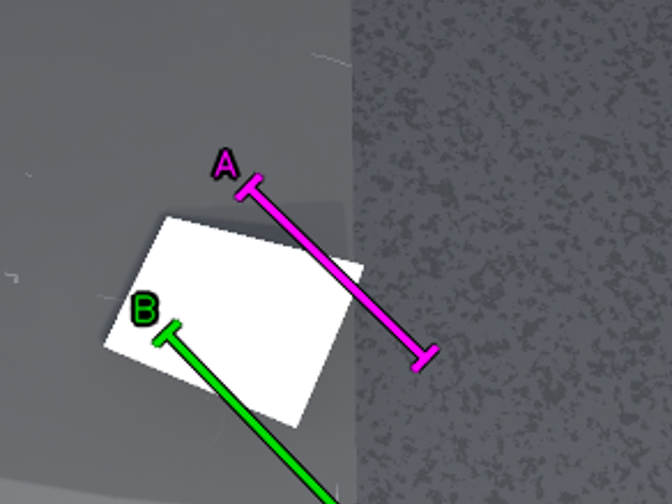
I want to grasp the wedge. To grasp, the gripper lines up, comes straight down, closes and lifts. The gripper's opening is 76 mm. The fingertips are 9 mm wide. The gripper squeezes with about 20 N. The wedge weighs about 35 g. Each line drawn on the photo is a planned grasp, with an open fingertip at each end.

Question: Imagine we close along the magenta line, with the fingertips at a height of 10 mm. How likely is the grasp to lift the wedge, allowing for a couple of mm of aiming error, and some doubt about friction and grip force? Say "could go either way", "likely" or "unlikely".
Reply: unlikely
